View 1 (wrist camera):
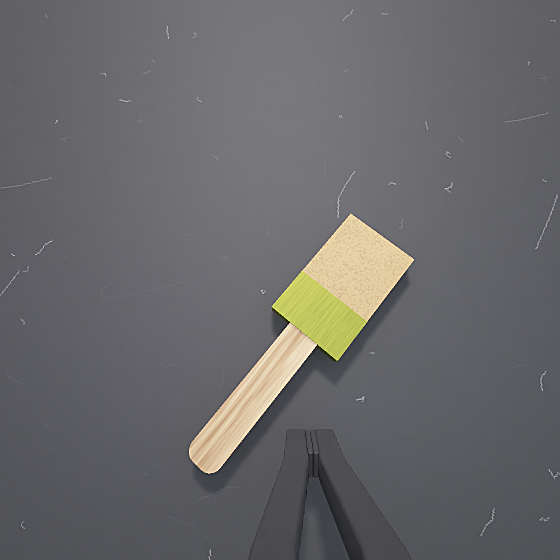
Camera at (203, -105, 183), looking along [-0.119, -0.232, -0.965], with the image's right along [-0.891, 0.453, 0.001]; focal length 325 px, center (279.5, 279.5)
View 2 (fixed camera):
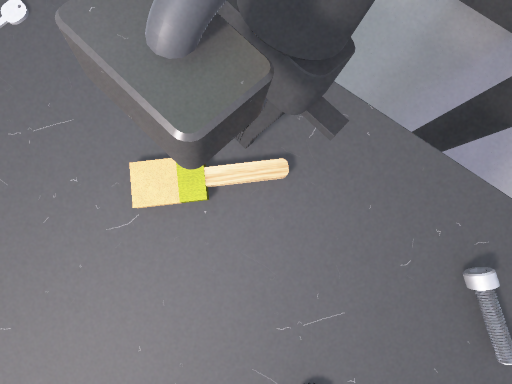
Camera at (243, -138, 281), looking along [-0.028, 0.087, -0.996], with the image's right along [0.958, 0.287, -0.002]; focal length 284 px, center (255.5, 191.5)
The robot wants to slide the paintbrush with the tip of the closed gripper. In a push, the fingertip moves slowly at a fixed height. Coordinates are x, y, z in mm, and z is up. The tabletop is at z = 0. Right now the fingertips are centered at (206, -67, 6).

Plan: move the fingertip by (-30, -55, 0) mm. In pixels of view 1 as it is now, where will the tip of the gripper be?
(310, 315)

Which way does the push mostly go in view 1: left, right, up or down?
up

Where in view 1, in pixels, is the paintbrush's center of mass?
(311, 324)

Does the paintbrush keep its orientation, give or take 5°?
Yes
